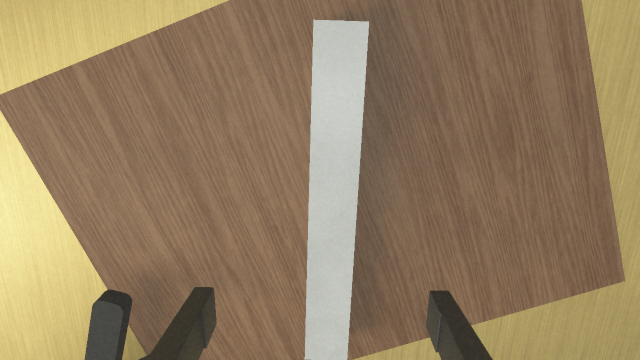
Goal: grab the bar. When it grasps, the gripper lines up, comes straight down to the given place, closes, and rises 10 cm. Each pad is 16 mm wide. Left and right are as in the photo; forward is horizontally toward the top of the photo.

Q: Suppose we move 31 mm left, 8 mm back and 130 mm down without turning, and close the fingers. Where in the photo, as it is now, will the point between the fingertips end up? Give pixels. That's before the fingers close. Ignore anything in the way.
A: (279, 205)

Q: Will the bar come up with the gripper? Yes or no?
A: No

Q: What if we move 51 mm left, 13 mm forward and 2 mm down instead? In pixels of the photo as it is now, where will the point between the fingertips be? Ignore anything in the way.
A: (185, 275)

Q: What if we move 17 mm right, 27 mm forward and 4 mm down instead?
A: (366, 239)

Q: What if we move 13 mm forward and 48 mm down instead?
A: (322, 226)

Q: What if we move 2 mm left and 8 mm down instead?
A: (316, 295)

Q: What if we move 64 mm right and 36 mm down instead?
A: (458, 261)

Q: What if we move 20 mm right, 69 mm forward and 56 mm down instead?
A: (365, 107)

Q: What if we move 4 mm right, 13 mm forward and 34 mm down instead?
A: (330, 237)

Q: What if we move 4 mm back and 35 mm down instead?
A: (321, 269)
